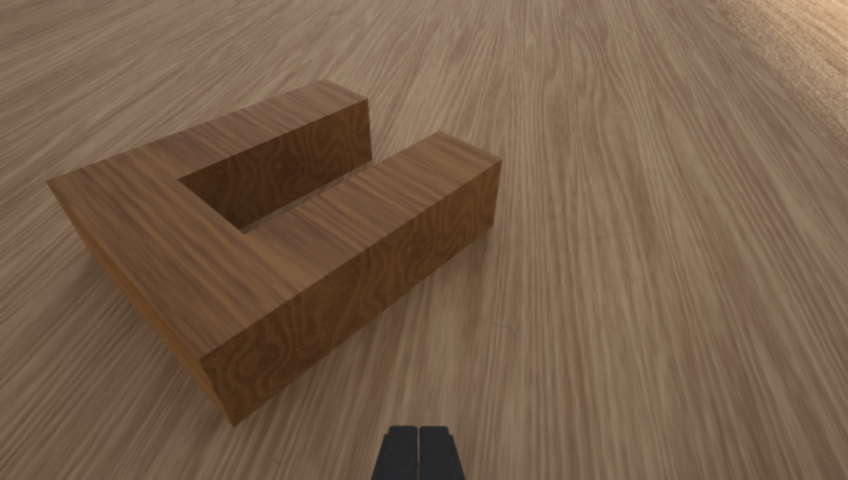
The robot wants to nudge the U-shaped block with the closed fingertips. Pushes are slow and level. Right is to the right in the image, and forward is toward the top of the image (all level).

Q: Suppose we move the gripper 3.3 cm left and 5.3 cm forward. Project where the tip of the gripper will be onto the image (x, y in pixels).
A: [311, 270]

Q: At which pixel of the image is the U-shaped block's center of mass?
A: [276, 213]

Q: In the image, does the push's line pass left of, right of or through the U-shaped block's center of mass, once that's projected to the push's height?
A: Through it

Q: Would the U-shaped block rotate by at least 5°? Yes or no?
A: No

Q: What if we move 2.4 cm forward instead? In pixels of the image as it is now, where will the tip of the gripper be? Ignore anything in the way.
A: [418, 350]
